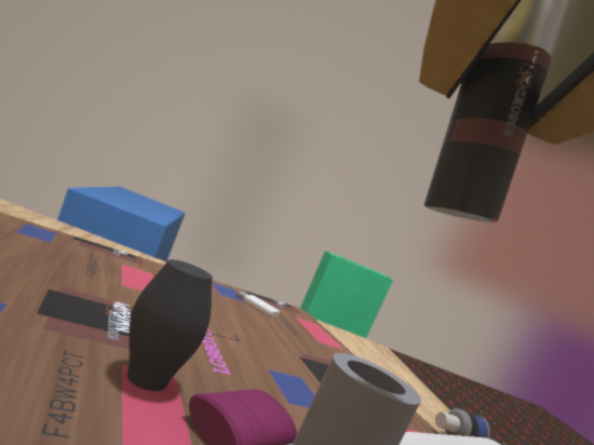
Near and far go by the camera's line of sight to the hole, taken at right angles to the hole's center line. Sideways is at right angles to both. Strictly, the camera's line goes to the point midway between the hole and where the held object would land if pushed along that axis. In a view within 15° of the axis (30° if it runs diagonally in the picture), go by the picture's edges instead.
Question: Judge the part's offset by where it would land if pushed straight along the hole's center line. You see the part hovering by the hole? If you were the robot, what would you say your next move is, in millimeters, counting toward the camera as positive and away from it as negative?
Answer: -9.1 mm
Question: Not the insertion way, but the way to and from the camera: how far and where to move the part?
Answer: 9.1 mm farther from the camera
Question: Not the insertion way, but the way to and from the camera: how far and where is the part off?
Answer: 9.1 mm too close to the camera
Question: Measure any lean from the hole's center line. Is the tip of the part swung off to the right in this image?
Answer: Yes.
